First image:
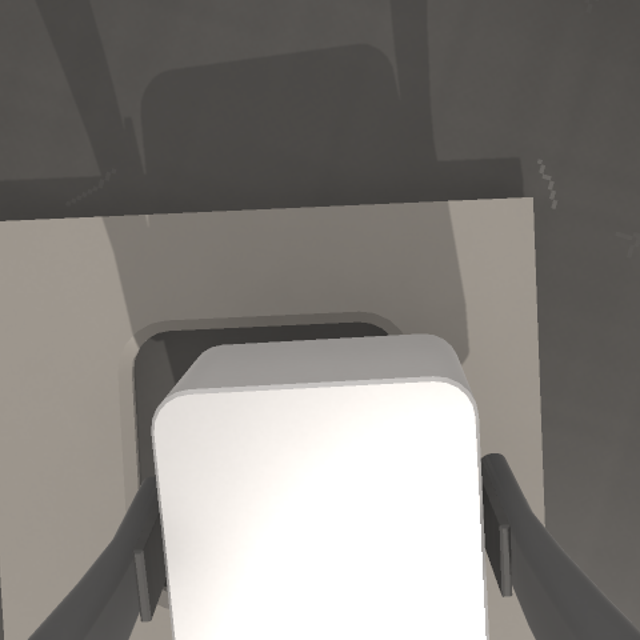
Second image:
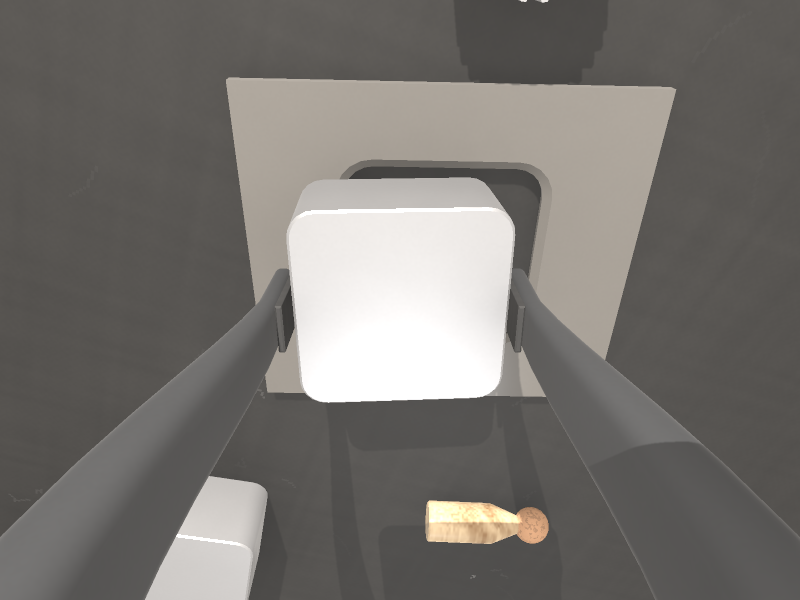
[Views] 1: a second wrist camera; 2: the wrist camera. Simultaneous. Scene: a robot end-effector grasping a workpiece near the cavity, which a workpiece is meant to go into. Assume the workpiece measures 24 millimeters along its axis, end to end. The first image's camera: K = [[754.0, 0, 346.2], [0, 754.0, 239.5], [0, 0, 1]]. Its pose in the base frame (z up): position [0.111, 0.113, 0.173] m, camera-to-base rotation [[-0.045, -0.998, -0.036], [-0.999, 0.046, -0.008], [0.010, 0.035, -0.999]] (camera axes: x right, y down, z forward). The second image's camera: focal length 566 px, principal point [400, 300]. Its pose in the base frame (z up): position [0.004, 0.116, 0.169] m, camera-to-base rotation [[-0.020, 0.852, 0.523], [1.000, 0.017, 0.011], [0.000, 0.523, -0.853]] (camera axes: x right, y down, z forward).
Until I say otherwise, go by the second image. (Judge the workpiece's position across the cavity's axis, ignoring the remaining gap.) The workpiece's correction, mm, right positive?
10.6 mm
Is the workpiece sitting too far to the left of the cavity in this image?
Yes
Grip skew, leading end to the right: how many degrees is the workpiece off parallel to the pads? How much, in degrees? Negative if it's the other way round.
-2.9
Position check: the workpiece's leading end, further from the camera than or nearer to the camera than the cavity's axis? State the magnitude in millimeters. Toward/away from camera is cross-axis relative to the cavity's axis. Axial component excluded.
0.9 mm nearer
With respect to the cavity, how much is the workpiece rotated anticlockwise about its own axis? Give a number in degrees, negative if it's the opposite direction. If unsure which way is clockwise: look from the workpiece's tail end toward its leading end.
+1.2
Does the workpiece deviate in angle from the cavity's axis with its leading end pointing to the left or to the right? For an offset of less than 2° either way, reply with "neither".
left
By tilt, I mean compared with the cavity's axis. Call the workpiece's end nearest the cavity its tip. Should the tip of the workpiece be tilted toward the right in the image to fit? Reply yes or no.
yes
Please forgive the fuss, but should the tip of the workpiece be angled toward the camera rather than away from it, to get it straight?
Yes
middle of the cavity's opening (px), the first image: [270, 461]
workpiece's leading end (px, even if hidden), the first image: [331, 467]
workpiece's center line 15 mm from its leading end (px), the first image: [325, 510]
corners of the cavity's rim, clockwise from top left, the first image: [127, 333], [399, 321], [410, 587], [142, 600]
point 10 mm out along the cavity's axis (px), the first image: [264, 482]
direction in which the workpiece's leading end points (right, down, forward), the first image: [0.03, -0.13, 0.99]
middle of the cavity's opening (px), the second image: [439, 260]
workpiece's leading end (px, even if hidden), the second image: [396, 268]
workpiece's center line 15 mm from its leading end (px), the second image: [399, 295]
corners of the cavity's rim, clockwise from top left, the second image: [342, 167], [547, 171], [520, 339], [348, 336]
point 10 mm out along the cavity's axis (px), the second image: [442, 280]
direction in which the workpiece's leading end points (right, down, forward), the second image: [-0.05, -0.44, 0.89]
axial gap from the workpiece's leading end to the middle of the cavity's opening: 4.3 mm
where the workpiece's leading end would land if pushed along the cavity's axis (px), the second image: [396, 260]
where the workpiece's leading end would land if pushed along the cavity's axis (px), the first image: [331, 458]
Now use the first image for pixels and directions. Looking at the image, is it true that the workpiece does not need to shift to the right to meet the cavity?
Yes
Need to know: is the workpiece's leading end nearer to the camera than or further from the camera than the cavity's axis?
nearer
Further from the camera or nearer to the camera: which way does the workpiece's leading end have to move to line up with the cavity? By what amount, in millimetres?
2.1 mm further
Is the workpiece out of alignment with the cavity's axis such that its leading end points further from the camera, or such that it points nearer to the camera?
nearer
